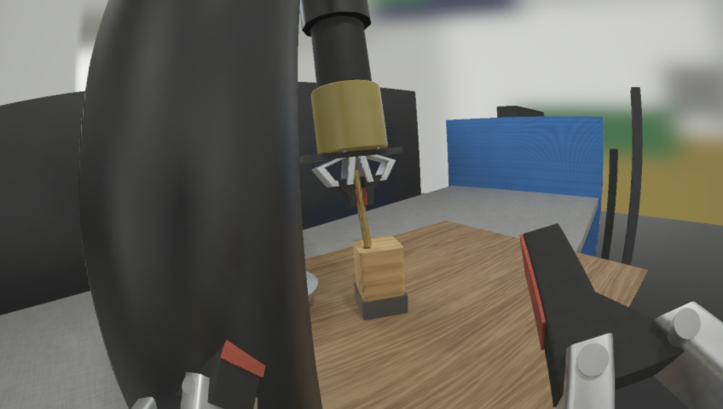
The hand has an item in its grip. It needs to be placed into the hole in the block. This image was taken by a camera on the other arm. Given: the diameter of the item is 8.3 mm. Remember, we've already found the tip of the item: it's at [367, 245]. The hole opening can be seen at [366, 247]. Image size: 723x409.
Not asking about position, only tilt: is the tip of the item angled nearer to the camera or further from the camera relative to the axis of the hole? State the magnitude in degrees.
further, 3 degrees

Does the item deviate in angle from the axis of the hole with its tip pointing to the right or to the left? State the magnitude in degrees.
right, 6 degrees

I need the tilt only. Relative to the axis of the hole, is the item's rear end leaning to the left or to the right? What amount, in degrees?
left, 6 degrees

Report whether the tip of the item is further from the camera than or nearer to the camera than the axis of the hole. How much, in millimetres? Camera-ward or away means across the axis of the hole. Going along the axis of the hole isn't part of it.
Hard to tell from this view: probably between 14.0 mm nearer and 0.0 mm. I'd look again from closer, or from another side.

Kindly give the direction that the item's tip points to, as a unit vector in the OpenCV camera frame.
[0.18, 0.95, 0.25]

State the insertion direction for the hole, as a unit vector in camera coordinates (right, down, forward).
[0.07, 0.98, 0.20]

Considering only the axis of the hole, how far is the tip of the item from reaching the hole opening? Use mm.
3.2 mm

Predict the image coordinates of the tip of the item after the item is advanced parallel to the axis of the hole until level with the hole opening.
[368, 248]
